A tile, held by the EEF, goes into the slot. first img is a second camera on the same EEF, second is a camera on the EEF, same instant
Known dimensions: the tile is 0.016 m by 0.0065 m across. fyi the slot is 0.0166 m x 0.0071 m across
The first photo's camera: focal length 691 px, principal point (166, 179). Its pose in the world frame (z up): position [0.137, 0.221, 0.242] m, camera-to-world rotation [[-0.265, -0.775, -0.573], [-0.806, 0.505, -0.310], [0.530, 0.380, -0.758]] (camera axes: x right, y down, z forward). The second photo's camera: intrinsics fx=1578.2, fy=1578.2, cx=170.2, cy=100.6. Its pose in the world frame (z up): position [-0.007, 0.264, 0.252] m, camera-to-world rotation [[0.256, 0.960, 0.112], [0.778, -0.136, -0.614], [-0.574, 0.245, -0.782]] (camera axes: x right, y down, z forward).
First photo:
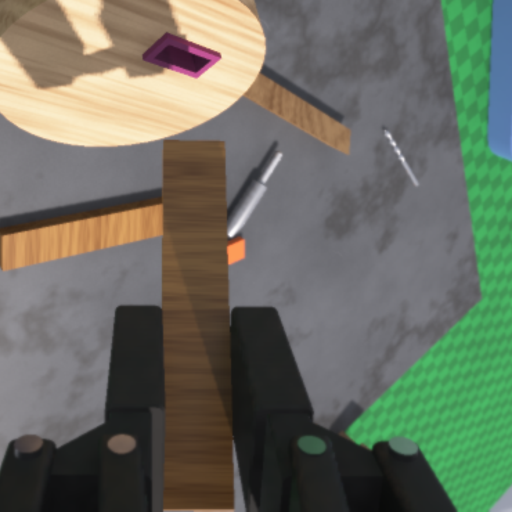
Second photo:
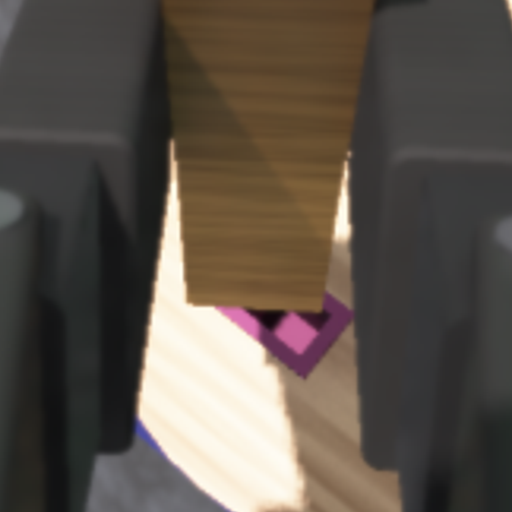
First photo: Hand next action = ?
Swing the tile's rear end 10 degrees right and 4 degrees closer to the camera, pivoting on its tip. Turn it 38 degrees clockwise, as seen from its rear end. Shift the tile 2.1 mm right and 5.7 mm farther from the camera. Then guide it straight in.
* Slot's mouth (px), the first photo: (182, 59)
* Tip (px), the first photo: (193, 144)
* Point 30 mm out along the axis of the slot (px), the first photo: (202, 148)
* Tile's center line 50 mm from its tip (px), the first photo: (195, 337)
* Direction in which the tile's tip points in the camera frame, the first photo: [0.01, -0.94, 0.35]
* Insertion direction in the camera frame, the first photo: [-0.16, -0.89, 0.43]
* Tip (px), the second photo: (254, 283)
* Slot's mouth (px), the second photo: (269, 298)
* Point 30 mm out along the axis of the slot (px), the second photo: (233, 243)
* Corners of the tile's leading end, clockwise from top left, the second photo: (189, 254), (322, 261), (321, 312), (185, 305)
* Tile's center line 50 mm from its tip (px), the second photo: (262, 102)
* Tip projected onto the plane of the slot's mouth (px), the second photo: (289, 336)
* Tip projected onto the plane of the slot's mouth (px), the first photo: (173, 49)
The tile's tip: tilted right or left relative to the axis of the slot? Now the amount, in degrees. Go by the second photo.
Left, 10 degrees
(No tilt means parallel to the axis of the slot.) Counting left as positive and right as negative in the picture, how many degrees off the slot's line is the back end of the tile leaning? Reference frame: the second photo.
-10°
